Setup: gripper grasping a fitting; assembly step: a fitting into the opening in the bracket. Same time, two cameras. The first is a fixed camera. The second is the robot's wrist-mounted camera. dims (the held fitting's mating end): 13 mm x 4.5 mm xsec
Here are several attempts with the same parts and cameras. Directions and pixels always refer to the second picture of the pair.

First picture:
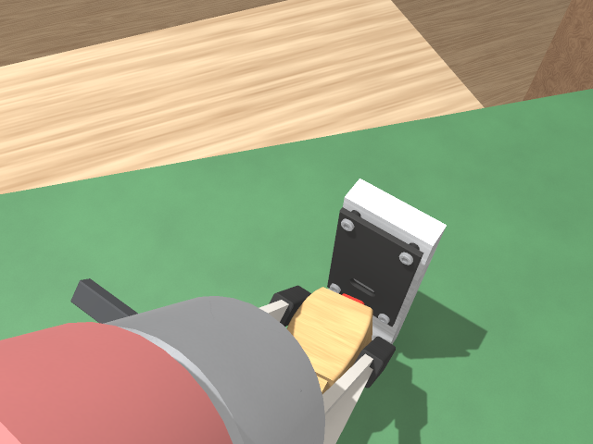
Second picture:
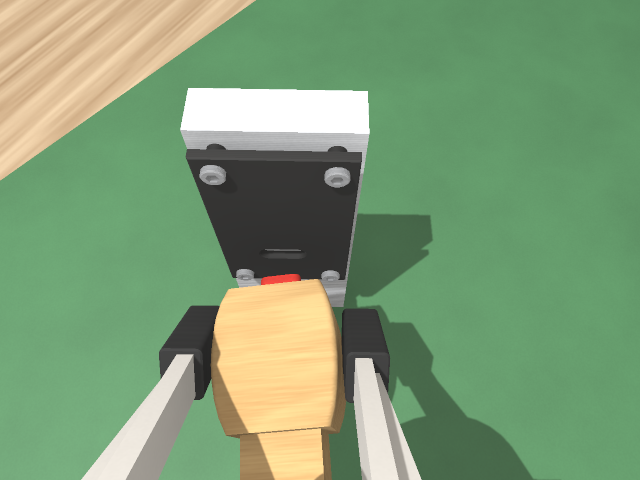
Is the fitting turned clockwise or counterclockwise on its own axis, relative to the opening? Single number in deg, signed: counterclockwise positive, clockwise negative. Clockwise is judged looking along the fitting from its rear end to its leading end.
8
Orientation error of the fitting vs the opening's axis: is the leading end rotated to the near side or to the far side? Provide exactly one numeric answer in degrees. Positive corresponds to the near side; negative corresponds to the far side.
1
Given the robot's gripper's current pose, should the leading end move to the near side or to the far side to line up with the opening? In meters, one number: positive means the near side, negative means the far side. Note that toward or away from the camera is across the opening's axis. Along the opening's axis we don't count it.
0.0016
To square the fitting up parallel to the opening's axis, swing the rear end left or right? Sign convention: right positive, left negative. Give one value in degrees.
-5
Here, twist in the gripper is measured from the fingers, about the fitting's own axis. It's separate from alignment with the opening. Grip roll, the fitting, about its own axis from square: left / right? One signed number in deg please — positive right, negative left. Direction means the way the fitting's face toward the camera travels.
-8

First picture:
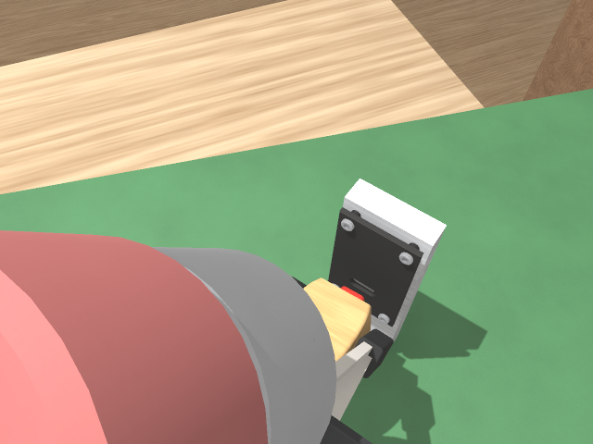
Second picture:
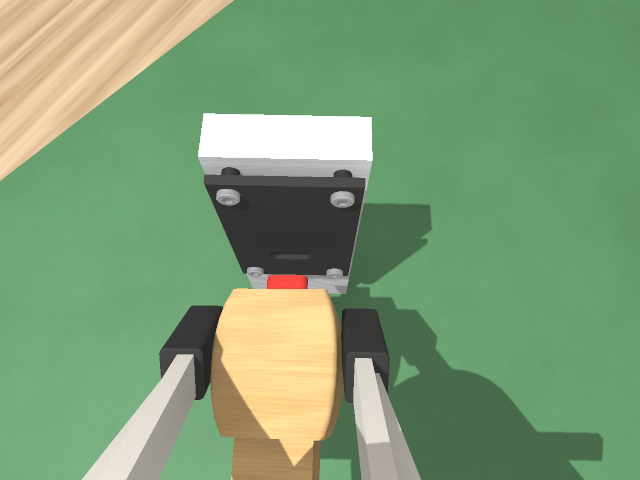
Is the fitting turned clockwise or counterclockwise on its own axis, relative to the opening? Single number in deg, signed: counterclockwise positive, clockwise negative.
7
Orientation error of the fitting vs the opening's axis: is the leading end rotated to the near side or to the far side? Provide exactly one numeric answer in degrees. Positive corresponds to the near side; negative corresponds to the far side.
4
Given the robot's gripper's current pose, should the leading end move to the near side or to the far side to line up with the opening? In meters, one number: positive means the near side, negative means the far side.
-0.0124
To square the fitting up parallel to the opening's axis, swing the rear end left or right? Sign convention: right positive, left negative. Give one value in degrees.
0
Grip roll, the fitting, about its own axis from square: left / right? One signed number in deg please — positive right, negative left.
-7

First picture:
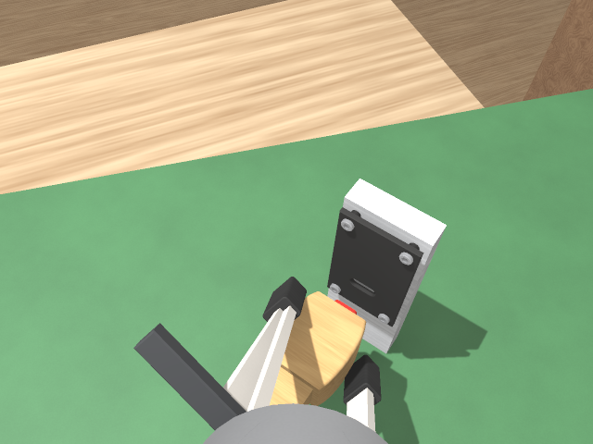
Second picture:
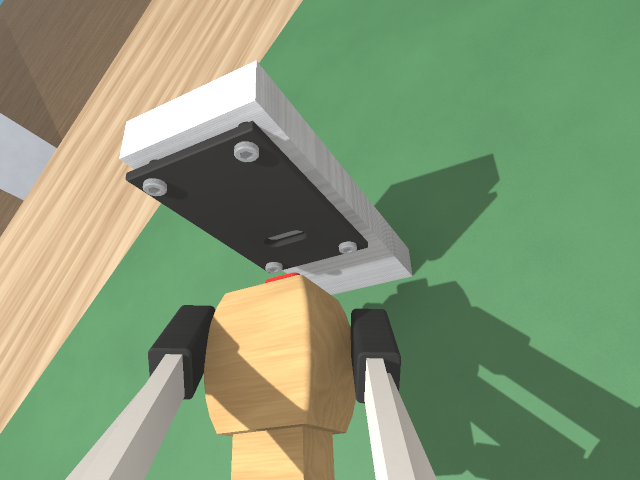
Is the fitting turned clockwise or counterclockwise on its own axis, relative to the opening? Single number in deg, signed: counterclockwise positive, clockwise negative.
0
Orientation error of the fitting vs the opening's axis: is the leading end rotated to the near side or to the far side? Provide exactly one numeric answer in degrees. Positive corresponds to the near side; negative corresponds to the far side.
0
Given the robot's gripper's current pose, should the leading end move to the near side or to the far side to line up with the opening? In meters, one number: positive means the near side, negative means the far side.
0.0004
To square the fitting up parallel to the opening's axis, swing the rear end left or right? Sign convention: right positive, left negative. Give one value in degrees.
0
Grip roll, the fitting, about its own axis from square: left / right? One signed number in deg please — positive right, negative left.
-28

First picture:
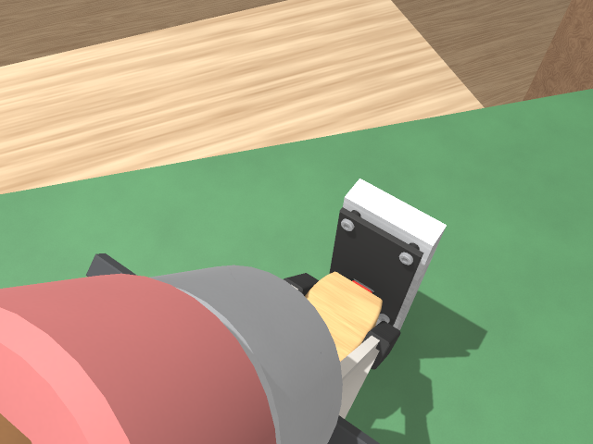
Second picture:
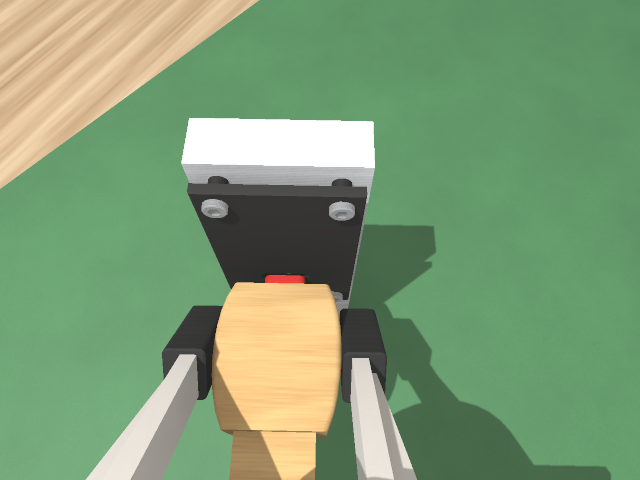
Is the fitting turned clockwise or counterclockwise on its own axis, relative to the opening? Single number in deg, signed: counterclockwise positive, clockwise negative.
0
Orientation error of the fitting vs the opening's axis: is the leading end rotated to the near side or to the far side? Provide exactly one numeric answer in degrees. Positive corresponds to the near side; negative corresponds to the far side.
0
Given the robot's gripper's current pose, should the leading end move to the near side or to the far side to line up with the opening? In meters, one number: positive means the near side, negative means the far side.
0.0000
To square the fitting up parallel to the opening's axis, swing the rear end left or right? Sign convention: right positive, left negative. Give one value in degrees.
0
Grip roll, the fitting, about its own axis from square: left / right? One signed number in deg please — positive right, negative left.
0

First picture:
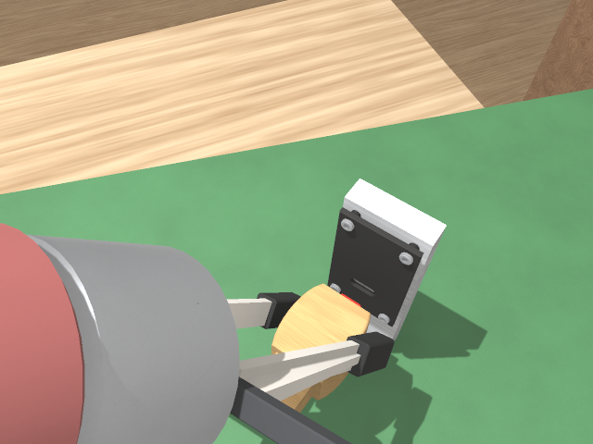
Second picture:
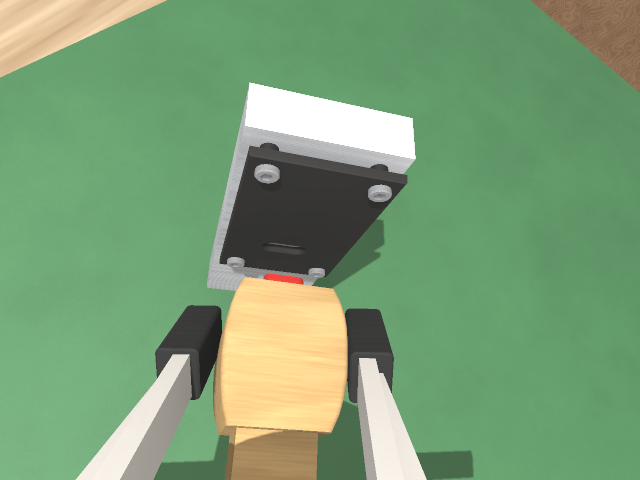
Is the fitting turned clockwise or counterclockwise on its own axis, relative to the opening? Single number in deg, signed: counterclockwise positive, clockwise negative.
1
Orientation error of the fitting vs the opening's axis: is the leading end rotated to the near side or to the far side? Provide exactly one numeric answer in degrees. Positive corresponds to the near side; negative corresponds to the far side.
-2
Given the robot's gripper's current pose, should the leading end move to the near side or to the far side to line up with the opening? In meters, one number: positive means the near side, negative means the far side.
-0.0029
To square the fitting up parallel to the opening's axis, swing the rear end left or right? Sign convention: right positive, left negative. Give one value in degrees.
1
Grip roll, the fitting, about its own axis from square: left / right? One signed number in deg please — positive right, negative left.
15
